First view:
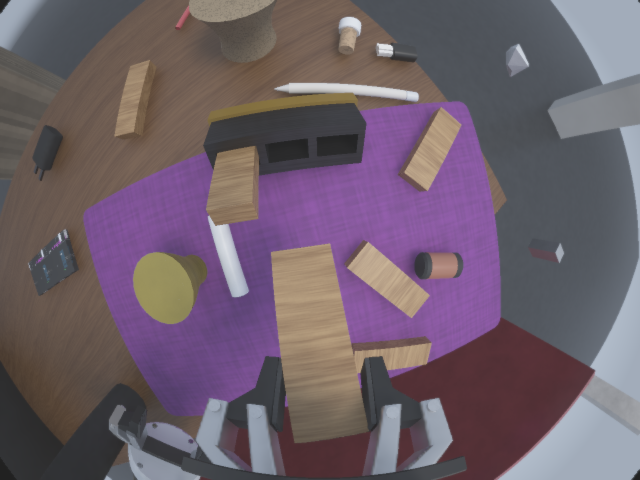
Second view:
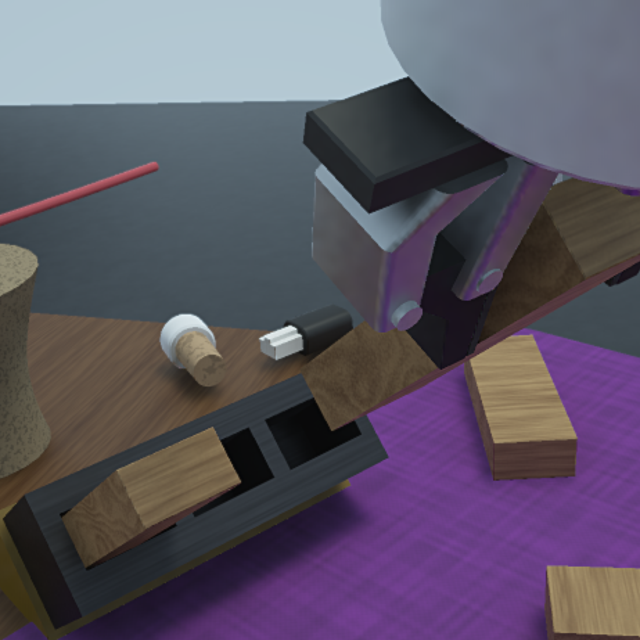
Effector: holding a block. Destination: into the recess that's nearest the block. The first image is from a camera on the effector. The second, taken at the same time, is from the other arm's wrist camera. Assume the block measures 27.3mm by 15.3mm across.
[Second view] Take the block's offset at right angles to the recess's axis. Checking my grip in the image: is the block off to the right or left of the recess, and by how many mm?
Right, 1 mm
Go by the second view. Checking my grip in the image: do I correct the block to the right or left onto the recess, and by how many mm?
Left, 1 mm
